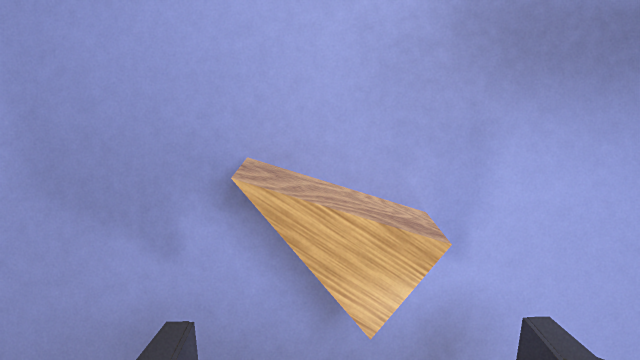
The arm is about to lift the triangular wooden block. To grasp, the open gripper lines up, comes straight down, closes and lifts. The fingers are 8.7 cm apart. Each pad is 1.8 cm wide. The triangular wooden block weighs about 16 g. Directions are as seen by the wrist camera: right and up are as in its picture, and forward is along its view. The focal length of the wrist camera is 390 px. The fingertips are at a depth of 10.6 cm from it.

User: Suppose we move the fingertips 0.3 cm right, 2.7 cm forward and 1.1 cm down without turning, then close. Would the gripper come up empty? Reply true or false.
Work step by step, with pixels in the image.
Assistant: Open fingertips: (232, 347) and (486, 343)
Their height above the table: 0.8 cm
Way in: clear.
Between the pads: nothing. They close 0.7 cm to the side of it.
Answer: true

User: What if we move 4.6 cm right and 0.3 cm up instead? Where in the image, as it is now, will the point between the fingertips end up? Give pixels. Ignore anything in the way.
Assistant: (527, 338)

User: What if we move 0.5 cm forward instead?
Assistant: (356, 340)
